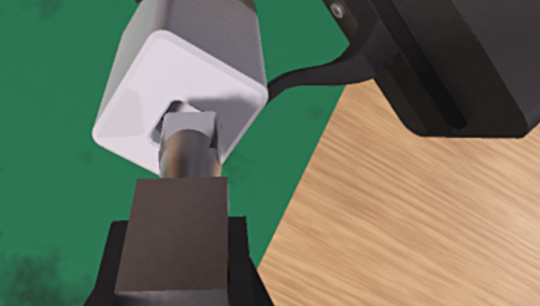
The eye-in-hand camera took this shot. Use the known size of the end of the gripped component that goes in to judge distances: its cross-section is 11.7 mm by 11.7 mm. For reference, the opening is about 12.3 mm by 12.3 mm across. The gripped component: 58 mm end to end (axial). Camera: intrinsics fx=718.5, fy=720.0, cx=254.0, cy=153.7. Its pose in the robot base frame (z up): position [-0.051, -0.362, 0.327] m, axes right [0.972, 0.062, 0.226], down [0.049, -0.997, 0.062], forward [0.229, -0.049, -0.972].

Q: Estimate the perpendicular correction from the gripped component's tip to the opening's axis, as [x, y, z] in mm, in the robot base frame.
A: [-1.7, -3.7, -2.2]
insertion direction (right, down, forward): [-0.04, -0.51, 0.86]
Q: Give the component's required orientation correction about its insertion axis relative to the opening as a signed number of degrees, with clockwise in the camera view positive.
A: 34°
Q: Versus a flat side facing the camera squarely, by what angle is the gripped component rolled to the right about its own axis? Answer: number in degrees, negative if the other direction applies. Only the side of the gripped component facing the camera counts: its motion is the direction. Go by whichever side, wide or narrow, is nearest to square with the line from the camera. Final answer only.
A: -7
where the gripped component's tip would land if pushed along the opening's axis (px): (194, 116)
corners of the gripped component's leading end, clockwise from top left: (165, 112), (218, 111), (219, 156), (168, 157)
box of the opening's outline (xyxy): [147, 98, 221, 164]
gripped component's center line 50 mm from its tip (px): (178, 296)
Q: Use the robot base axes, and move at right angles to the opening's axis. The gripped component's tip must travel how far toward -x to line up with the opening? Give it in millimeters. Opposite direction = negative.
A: 1.7
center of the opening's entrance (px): (184, 132)
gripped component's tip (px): (193, 134)
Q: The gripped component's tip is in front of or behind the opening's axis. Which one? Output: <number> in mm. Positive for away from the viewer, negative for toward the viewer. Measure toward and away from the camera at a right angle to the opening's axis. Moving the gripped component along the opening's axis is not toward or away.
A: -4.2
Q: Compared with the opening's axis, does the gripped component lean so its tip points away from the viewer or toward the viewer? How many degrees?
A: toward, 1 degree
